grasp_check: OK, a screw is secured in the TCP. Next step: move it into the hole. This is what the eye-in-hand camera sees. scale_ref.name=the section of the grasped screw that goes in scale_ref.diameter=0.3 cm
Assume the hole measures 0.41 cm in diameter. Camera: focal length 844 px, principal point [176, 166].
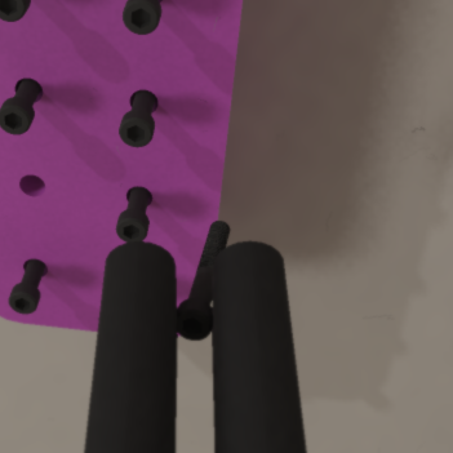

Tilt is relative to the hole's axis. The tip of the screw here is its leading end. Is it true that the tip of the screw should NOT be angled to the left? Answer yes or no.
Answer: no

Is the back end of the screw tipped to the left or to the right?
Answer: left

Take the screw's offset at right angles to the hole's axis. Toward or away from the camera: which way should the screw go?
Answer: Away from the camera

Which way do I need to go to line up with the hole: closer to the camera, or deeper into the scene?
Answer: Deeper into the scene.

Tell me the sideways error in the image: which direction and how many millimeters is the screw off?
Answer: Right, 28.4 mm

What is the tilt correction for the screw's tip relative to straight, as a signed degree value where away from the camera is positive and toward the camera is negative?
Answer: -5°

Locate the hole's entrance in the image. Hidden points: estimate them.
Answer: [32, 185]

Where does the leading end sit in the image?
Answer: [220, 228]

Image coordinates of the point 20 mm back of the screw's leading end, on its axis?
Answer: [196, 311]

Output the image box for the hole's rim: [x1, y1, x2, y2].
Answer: [19, 174, 45, 196]

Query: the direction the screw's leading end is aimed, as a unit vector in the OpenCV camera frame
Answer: [0.19, -0.44, 0.88]

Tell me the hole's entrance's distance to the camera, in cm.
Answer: 13.1 cm

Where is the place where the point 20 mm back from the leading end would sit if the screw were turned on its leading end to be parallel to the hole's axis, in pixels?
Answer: [211, 327]

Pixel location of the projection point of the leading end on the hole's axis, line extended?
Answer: [18, 218]

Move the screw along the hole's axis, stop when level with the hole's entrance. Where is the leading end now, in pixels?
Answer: [222, 194]

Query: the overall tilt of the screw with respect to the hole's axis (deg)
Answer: 9 degrees
